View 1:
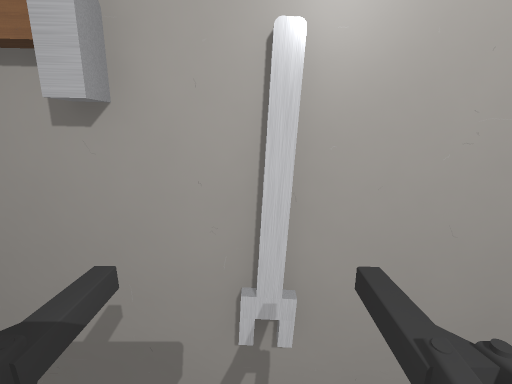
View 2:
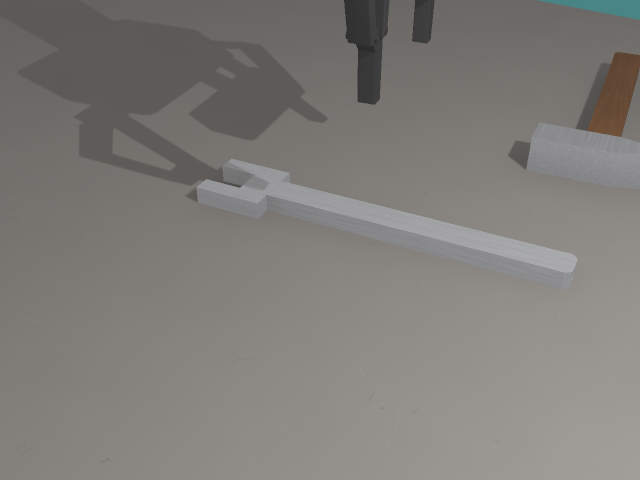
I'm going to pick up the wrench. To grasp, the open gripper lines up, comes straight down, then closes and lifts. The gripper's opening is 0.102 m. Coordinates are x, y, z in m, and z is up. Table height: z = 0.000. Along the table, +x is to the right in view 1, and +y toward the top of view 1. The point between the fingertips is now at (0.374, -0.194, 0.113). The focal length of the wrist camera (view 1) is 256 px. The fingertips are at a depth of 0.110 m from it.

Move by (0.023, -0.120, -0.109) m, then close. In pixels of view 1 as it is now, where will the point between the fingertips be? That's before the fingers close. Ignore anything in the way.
(272, 325)

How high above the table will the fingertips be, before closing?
0.004 m

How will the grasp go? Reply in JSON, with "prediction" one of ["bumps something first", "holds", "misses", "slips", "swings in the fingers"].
{"prediction": "swings in the fingers"}
